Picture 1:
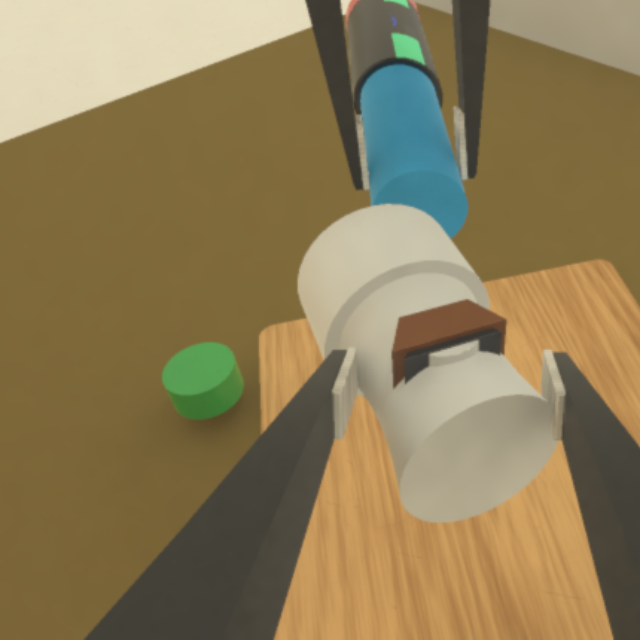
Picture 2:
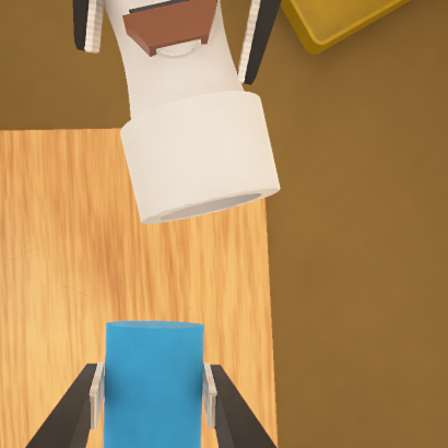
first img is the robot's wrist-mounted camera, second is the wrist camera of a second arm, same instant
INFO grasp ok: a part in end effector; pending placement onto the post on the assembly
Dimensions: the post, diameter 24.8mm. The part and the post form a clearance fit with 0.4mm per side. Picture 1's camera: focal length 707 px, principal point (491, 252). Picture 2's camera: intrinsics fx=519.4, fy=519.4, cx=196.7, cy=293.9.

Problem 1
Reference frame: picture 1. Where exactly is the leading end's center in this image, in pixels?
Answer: (376, 272)
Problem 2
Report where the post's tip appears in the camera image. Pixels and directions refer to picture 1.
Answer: (420, 211)
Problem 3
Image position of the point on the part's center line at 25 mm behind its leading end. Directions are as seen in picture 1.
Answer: (417, 344)
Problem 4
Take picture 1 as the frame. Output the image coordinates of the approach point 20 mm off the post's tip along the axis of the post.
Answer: (430, 259)
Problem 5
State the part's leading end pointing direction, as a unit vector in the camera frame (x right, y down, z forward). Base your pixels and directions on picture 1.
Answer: [-0.43, -0.54, 0.72]
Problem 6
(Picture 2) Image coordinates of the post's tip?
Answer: (155, 324)
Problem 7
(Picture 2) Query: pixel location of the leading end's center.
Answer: (210, 207)
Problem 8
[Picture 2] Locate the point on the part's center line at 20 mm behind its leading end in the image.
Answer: (191, 125)
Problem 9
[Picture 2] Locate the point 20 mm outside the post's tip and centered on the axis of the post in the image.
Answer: (157, 245)
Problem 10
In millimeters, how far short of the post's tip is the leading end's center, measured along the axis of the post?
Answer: 29.2 mm
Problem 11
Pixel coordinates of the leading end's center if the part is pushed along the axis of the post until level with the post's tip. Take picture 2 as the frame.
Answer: (207, 326)
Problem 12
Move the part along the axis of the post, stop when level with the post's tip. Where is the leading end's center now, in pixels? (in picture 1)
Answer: (369, 198)
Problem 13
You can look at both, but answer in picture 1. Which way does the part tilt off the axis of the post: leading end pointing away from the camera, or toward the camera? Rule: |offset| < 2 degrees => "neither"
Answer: neither
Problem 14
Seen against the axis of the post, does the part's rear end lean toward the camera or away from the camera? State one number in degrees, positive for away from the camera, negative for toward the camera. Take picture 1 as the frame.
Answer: -1
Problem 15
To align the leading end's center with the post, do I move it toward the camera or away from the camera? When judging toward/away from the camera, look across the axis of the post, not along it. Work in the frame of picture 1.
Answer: Away
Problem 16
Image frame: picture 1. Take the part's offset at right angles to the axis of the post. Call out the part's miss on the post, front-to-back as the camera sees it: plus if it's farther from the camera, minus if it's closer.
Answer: -6.2 mm
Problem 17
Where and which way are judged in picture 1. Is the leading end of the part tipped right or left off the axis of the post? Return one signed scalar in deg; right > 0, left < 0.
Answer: -15
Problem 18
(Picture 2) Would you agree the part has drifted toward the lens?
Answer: Yes
